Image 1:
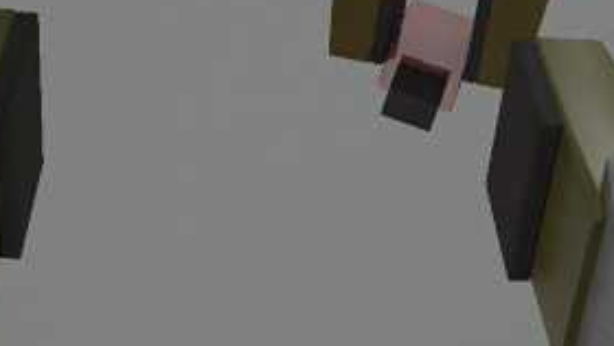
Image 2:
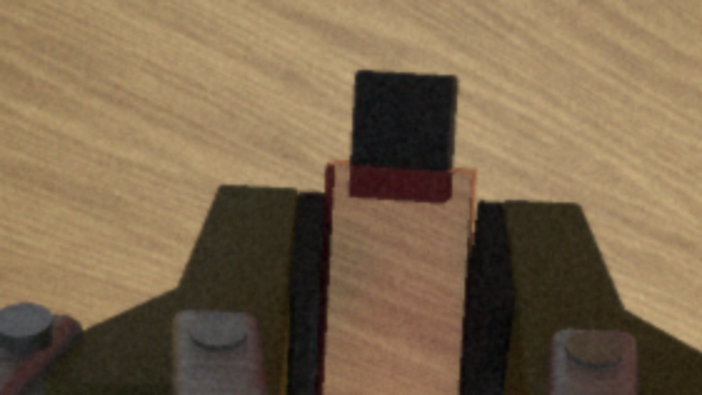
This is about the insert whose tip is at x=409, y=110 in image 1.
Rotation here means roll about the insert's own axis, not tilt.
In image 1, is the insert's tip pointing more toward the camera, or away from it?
toward
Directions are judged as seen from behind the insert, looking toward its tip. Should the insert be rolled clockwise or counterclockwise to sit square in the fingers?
clockwise
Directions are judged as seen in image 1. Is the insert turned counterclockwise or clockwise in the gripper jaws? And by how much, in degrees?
clockwise, 10 degrees
